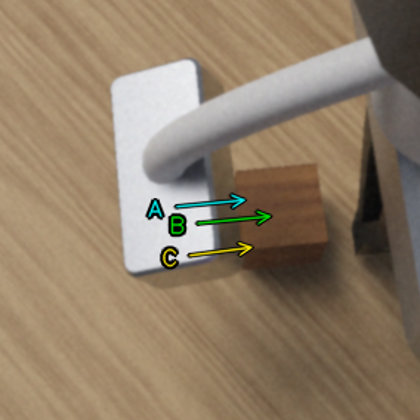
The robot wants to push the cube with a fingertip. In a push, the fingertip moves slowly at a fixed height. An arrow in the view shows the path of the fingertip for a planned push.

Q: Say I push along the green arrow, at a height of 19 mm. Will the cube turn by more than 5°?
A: No
